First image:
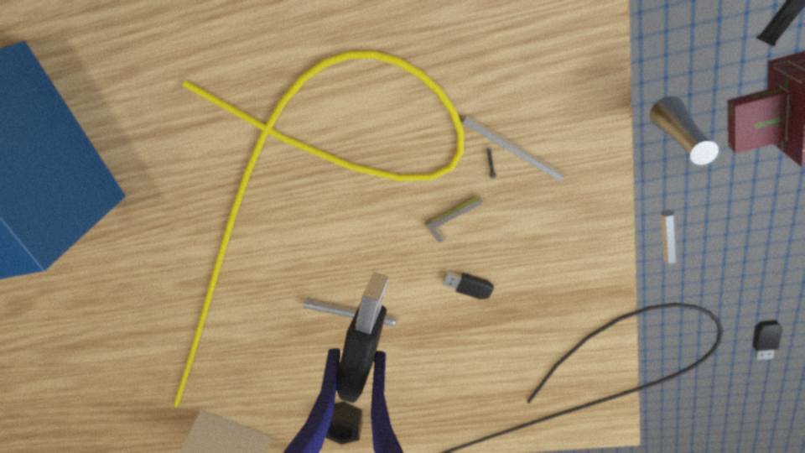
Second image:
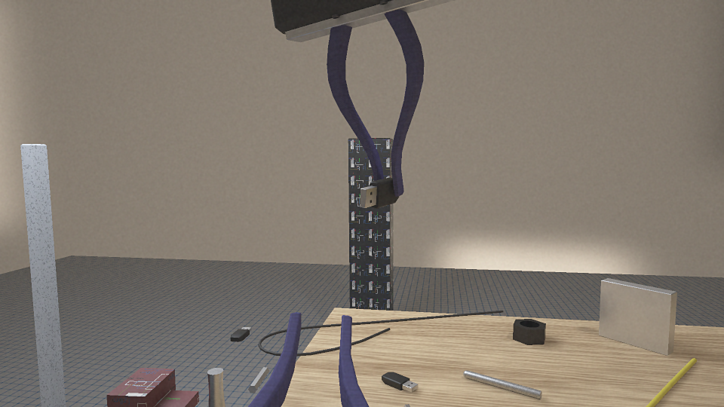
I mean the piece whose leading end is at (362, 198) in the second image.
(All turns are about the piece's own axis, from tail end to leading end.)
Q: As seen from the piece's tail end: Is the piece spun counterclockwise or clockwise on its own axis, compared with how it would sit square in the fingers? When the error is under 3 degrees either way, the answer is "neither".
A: counterclockwise
